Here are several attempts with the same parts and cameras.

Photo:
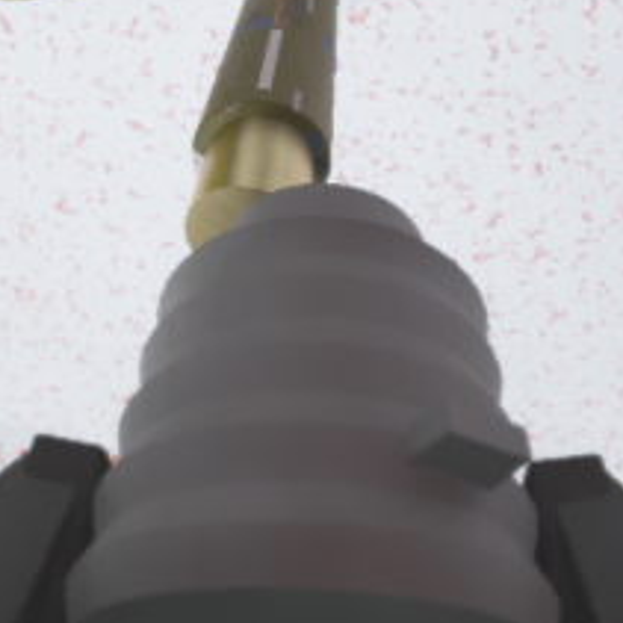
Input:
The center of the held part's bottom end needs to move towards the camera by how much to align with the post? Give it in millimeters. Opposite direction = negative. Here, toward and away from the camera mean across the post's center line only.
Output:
-5
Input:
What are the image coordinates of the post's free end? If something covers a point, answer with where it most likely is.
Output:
(245, 235)
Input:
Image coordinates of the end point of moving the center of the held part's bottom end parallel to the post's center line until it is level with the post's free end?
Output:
(327, 220)

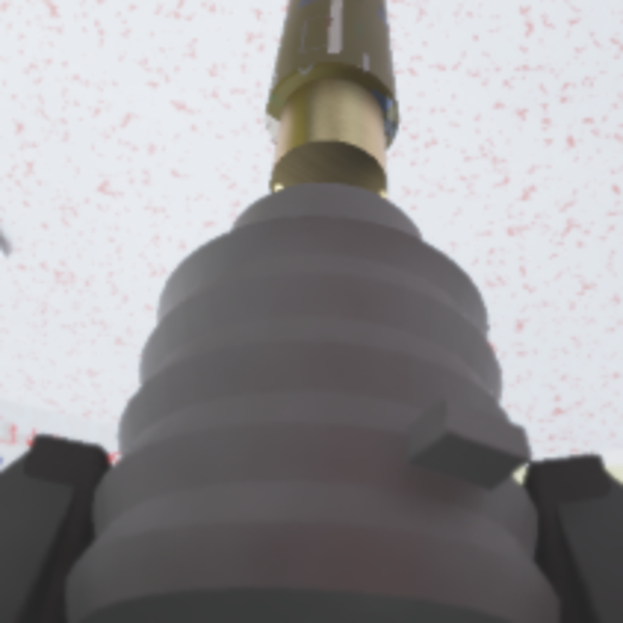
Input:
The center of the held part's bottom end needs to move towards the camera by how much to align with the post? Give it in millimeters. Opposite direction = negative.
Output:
0
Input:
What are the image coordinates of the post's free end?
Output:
(328, 188)
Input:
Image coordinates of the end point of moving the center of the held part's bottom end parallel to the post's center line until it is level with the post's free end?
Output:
(328, 188)

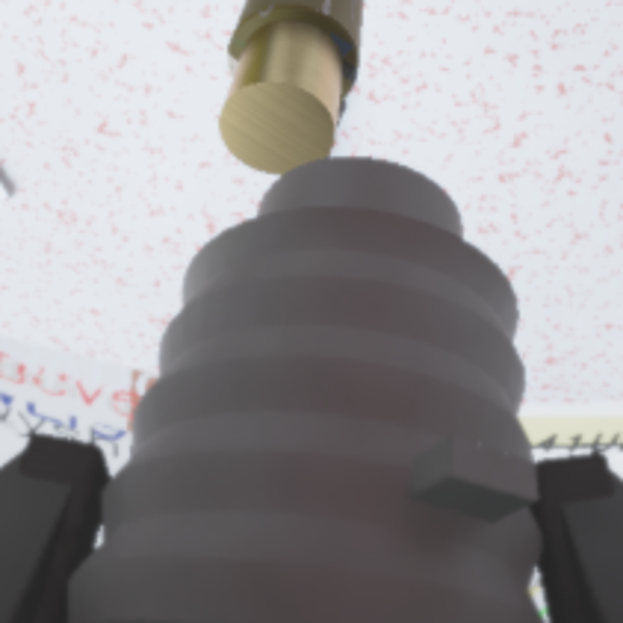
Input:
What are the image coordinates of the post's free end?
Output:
(276, 130)
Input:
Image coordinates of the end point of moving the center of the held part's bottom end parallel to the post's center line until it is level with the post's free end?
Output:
(364, 138)

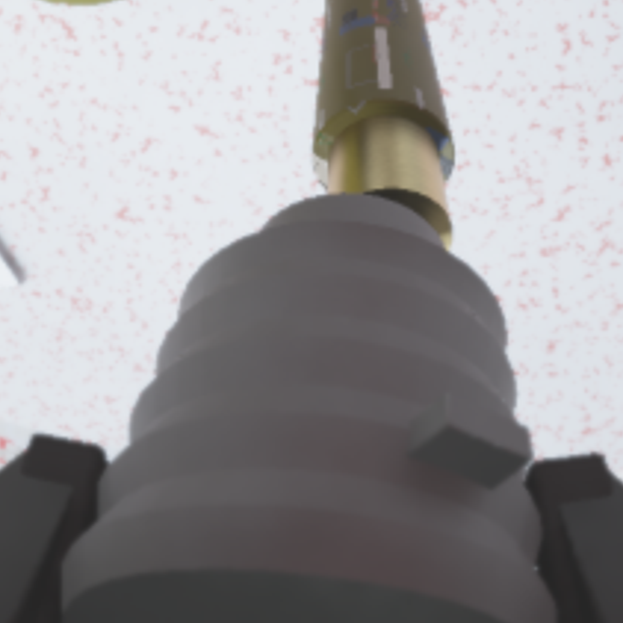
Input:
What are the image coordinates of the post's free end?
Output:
(389, 237)
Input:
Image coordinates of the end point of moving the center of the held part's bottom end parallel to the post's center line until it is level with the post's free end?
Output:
(349, 237)

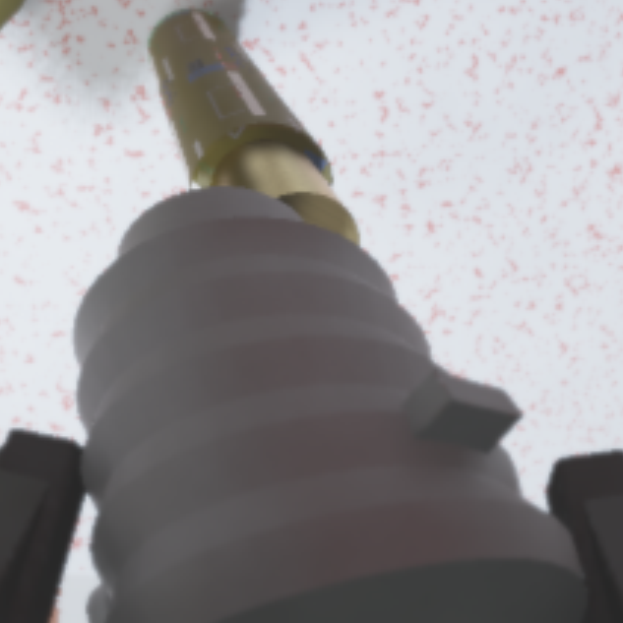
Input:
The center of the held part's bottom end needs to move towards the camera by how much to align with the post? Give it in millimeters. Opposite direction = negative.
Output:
-5
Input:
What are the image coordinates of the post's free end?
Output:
(298, 246)
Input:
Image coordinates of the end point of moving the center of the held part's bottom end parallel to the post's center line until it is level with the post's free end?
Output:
(209, 245)

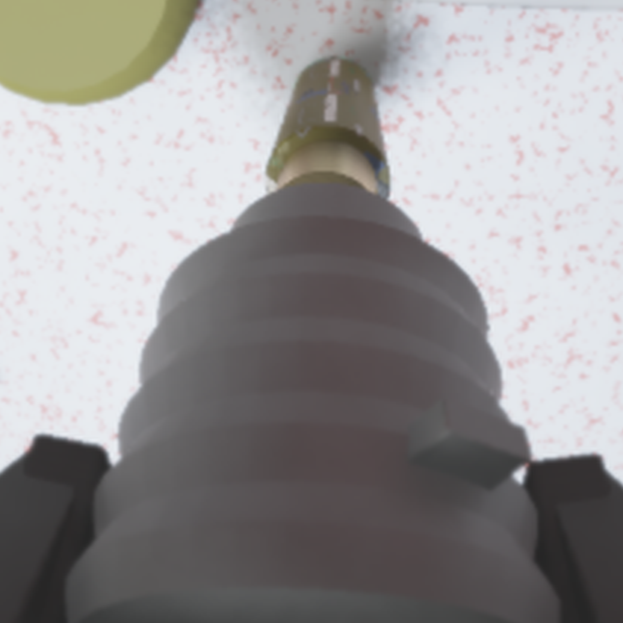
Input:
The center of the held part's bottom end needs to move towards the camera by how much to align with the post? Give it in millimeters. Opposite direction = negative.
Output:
-3
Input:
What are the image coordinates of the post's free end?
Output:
(324, 220)
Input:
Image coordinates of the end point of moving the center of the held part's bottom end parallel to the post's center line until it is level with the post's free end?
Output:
(329, 202)

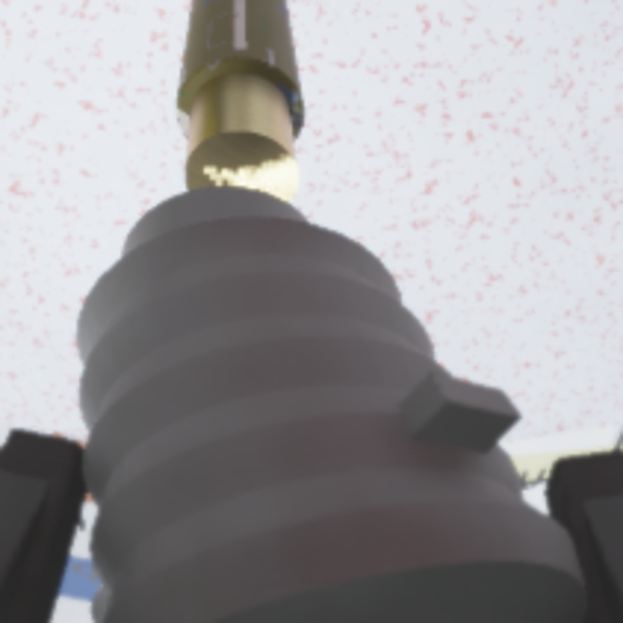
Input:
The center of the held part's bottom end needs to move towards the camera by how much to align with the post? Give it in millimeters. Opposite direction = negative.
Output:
-1
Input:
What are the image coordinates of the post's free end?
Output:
(241, 177)
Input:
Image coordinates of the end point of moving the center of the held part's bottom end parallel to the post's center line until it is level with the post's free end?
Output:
(222, 172)
